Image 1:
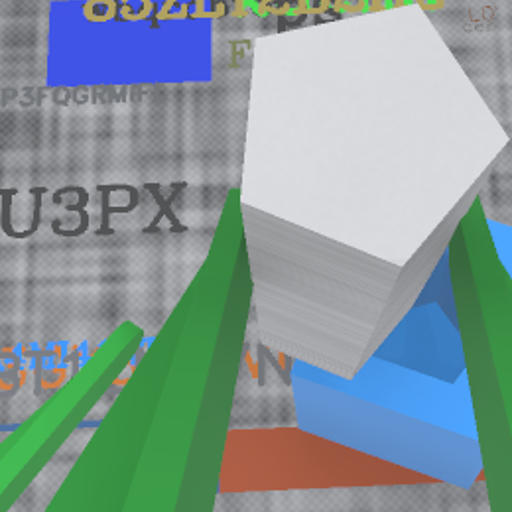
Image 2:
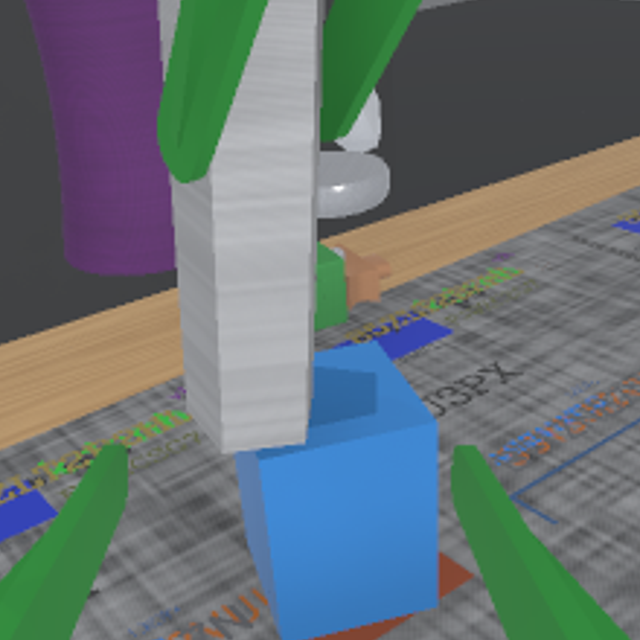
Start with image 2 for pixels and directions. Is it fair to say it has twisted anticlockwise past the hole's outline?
No
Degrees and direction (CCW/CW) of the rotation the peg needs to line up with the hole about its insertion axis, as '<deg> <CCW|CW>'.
2 CCW
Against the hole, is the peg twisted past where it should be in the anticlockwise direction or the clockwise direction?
clockwise
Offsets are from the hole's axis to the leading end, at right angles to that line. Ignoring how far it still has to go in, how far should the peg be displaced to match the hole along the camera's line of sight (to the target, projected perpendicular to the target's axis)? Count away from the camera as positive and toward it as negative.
+9.3 mm
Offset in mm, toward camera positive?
9.3 mm
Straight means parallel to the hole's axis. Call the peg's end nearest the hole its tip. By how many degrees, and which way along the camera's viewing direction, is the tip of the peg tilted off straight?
5° away from the camera
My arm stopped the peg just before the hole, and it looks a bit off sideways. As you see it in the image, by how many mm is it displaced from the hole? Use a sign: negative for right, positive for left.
+16.5 mm
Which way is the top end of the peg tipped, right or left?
It's tipped right.
